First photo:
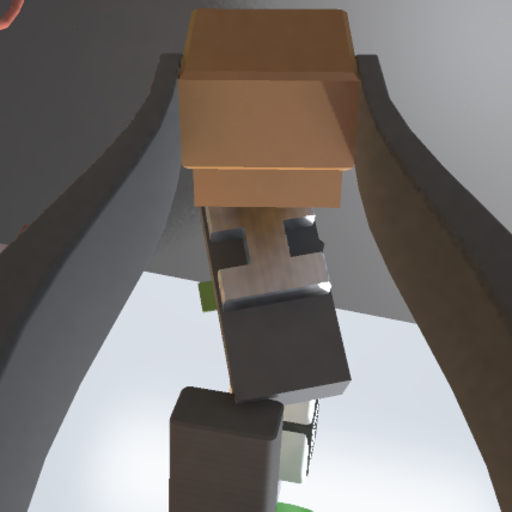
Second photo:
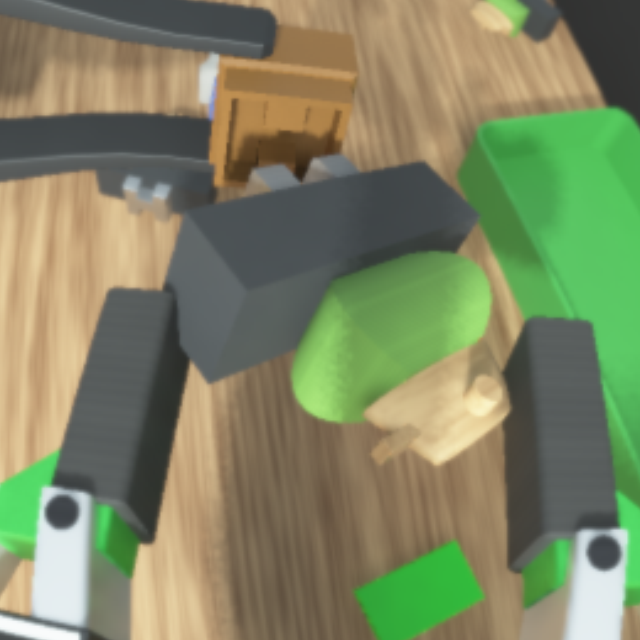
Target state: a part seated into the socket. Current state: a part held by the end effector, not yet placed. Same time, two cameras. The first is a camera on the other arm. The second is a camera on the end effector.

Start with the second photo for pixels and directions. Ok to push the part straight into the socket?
No. Tilt the part's rear end 34° left and 8° towards the camera, pivoting on its tip. Turn it 12° counterclockwise, as seen from its rear end. Then guide it straight in.

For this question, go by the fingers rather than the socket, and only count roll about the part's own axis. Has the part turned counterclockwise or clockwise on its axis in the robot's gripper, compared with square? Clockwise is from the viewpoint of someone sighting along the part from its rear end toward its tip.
clockwise

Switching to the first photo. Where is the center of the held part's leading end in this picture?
(267, 241)

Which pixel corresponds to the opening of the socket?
(267, 169)

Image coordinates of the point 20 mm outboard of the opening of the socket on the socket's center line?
(266, 262)

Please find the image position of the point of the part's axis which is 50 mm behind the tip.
(259, 312)

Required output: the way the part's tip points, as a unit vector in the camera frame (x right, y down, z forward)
[0.01, -0.38, -0.93]

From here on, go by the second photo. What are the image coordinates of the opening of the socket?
(279, 146)

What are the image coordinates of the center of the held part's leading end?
(279, 202)

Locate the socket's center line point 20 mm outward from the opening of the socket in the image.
(280, 222)

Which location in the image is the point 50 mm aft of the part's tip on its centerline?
(474, 428)

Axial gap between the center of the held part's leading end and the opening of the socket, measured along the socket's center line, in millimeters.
15 mm

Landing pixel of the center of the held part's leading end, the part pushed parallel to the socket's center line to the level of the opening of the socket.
(279, 146)

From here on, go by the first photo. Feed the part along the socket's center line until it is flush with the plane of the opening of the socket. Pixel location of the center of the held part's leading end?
(267, 169)
